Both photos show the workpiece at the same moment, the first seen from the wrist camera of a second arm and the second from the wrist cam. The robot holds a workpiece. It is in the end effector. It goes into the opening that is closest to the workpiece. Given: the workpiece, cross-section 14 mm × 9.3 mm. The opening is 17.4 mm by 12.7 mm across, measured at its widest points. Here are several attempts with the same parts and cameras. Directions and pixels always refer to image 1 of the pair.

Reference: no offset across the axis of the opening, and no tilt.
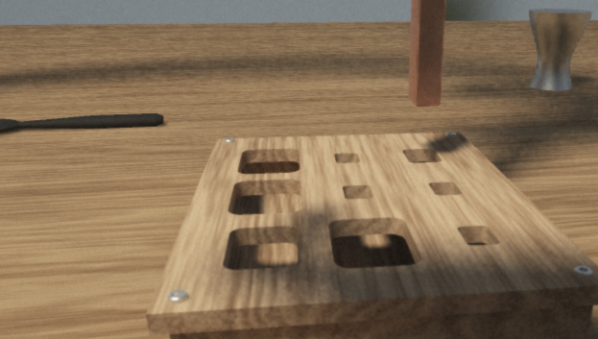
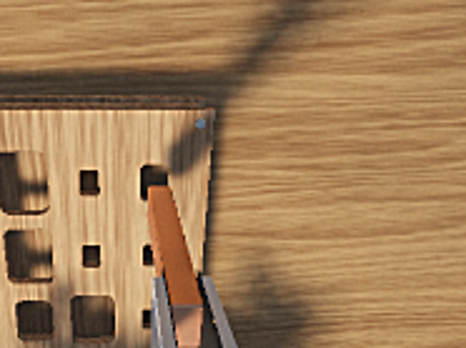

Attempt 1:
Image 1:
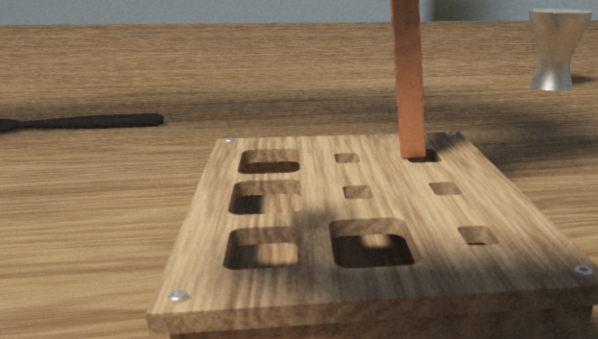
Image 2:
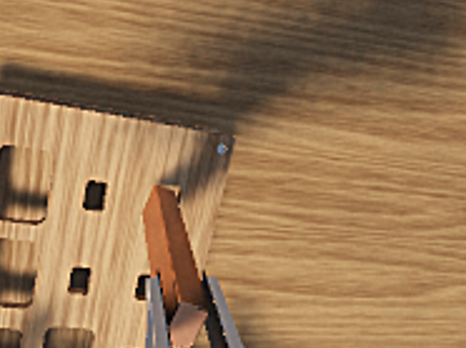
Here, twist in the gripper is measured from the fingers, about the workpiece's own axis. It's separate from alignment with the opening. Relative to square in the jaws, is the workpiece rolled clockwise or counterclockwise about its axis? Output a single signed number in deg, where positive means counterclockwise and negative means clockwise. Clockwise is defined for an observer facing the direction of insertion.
-20
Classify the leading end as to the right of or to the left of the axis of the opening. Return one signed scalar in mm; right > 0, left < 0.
-3.5
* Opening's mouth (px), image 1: (421, 155)
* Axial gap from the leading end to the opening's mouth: 1.6 mm

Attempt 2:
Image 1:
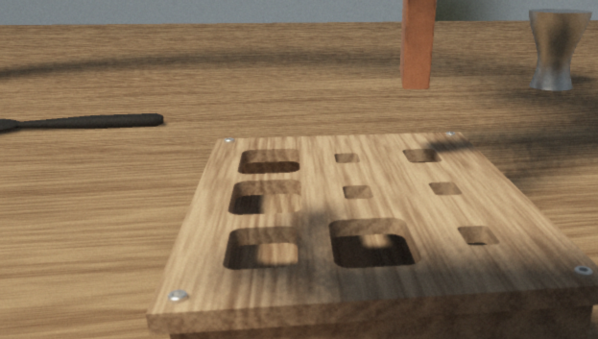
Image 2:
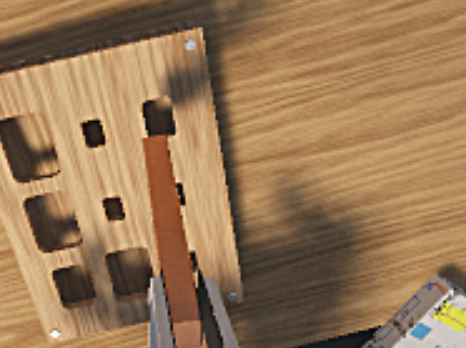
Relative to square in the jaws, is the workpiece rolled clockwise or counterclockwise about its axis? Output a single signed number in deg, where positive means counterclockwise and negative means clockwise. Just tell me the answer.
8
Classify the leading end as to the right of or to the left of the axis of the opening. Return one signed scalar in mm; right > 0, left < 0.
-3.8
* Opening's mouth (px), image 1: (421, 155)
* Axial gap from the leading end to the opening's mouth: 28.8 mm

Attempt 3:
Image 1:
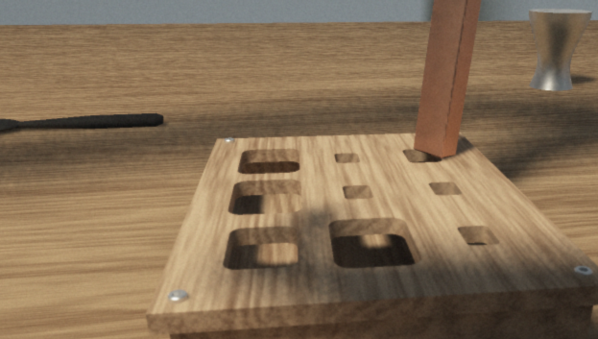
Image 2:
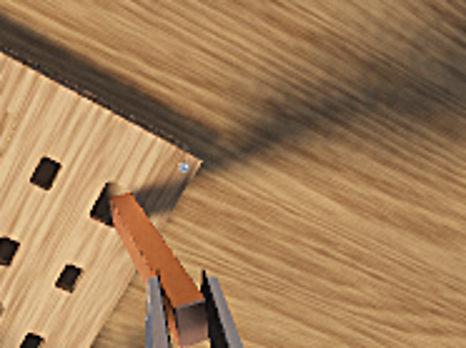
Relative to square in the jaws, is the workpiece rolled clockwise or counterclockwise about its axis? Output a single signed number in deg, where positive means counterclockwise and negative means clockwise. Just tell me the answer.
10
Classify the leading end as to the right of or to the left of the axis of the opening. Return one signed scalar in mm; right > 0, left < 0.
4.6
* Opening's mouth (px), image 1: (421, 155)
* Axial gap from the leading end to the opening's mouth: 0.9 mm

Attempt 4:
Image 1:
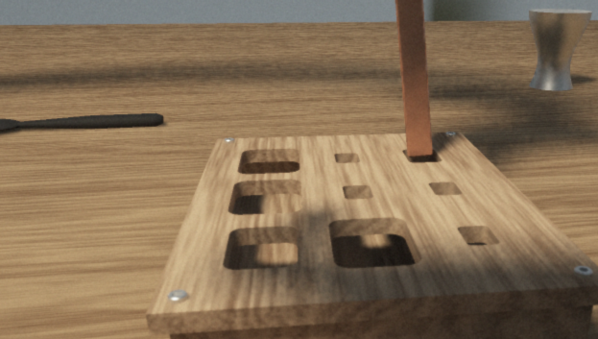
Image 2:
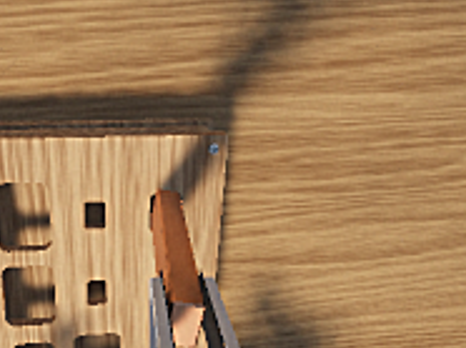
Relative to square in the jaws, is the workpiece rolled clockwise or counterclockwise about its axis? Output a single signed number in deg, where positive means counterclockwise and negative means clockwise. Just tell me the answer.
-9
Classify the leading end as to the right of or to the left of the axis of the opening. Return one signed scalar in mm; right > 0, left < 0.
-1.0
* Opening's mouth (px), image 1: (421, 155)
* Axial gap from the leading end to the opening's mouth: 0.7 mm

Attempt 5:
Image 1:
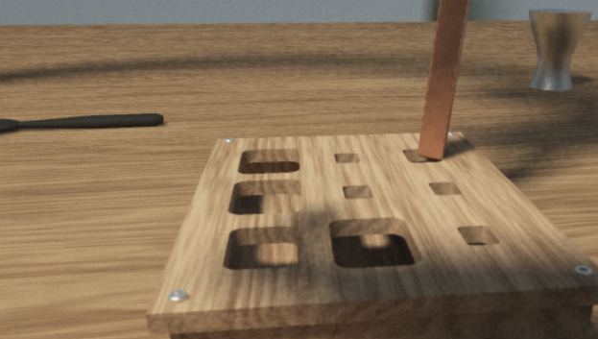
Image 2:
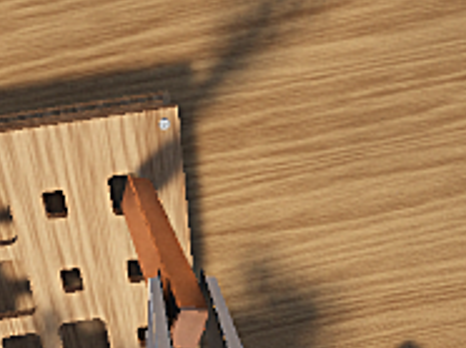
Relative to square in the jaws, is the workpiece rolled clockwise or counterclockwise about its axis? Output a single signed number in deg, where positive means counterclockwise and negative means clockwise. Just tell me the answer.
-12
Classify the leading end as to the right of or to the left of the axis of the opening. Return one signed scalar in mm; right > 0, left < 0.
3.6
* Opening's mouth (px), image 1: (421, 155)
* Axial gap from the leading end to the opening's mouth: 0.8 mm
